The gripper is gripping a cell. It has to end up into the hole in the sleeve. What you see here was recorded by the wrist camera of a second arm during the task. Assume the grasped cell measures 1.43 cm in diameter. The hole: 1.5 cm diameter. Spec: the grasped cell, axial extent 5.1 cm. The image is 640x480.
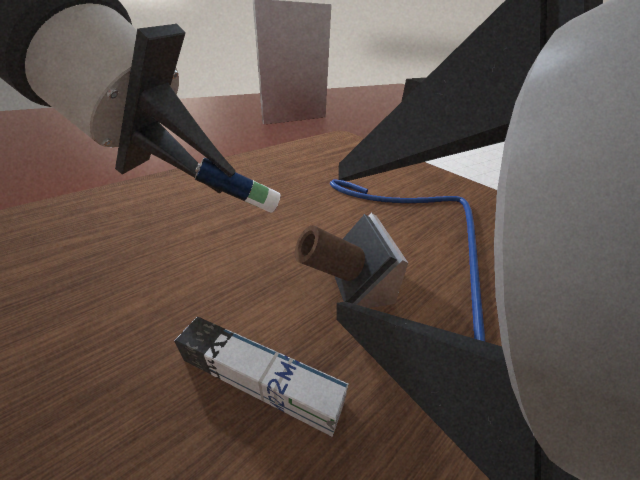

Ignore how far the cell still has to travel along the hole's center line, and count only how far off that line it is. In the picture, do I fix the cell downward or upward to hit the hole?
Fix it downward in the picture.
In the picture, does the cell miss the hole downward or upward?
It misses upward in the picture.
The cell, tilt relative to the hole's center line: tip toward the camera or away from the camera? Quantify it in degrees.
Toward, 2°
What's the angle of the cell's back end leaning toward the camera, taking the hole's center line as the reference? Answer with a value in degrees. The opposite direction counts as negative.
-2
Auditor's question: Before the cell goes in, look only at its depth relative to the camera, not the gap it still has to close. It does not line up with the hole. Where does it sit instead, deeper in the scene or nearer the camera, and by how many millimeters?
Deeper in the scene, 24.1 mm
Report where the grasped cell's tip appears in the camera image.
(275, 202)
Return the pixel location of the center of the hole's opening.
(306, 243)
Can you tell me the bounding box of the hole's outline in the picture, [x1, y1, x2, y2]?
[299, 232, 313, 254]
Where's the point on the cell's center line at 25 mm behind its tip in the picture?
(239, 186)
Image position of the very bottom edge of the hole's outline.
(301, 254)
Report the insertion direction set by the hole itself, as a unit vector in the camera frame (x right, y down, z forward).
[0.78, 0.35, 0.51]
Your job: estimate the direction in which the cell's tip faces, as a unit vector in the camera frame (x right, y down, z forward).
[0.81, 0.34, 0.49]
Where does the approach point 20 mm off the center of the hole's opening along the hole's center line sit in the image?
(278, 232)
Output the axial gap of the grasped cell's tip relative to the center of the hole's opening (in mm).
20.8 mm
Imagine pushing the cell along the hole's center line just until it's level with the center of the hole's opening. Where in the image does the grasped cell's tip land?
(300, 215)
